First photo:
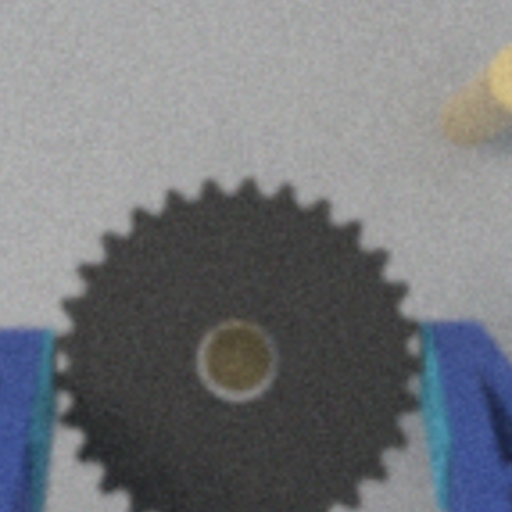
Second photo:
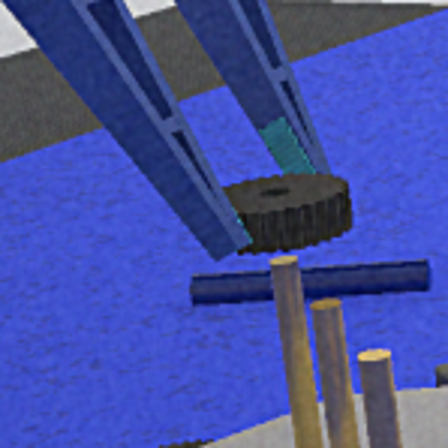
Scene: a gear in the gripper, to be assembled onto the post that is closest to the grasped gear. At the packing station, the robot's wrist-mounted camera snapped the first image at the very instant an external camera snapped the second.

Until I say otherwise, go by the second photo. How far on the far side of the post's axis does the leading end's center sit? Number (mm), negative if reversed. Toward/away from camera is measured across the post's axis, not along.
0.0
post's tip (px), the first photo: [237, 359]
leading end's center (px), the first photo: [237, 361]
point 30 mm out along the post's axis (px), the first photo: [238, 369]
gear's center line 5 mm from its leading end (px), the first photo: [237, 362]
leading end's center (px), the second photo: [279, 232]
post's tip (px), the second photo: [283, 259]
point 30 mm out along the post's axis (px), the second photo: [265, 128]
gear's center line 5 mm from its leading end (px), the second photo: [276, 211]
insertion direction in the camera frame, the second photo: [0.11, 0.96, 0.28]
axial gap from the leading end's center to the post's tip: 6.2 mm
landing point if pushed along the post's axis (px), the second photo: [283, 259]
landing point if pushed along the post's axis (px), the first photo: [237, 359]
